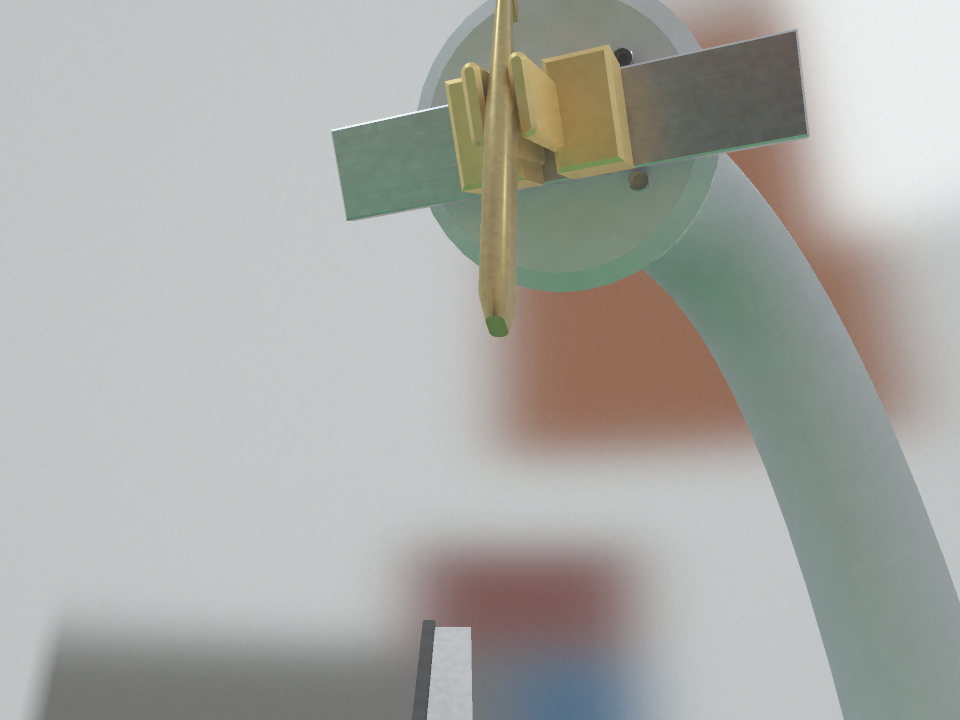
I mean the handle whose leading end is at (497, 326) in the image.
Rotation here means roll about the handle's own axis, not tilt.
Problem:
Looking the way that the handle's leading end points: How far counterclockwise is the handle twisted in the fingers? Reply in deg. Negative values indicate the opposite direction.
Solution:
6

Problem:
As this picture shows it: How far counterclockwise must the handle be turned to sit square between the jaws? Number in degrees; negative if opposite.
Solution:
6

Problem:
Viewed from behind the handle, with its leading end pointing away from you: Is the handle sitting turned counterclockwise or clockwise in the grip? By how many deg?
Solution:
Counterclockwise, 6 degrees

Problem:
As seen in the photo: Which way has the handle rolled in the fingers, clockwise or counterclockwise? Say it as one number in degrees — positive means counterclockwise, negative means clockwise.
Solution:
-6
